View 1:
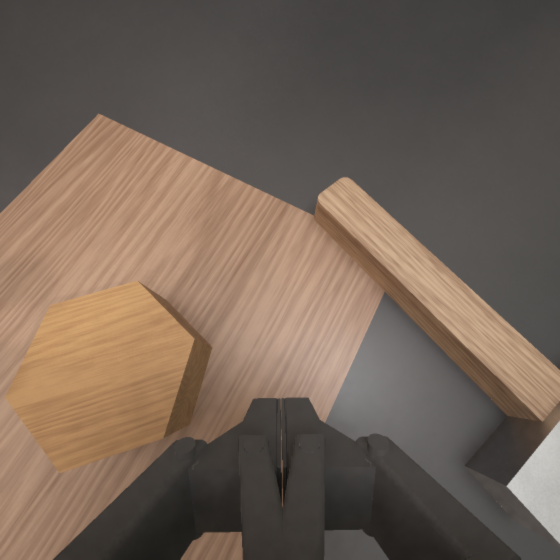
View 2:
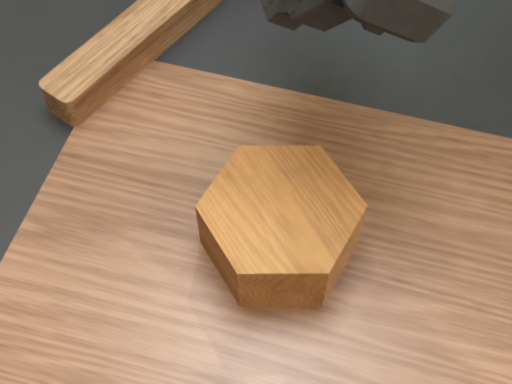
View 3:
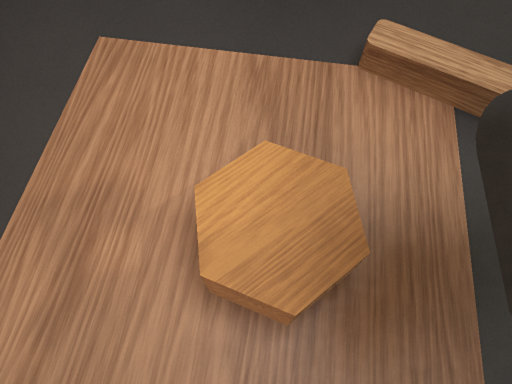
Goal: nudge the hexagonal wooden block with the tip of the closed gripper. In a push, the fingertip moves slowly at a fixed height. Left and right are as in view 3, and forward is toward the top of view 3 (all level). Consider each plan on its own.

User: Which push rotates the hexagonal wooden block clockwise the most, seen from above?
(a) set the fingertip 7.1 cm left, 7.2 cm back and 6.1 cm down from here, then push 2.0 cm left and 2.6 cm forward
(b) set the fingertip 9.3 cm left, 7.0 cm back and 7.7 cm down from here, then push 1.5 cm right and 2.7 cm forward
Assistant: (a)

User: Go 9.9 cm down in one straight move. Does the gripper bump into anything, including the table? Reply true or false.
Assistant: true

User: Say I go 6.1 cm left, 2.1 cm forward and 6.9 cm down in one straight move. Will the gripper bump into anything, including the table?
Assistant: Yes

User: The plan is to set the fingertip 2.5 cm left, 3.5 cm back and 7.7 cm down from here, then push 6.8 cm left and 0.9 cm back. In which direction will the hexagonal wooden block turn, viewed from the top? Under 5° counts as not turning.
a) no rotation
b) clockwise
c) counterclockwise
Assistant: b
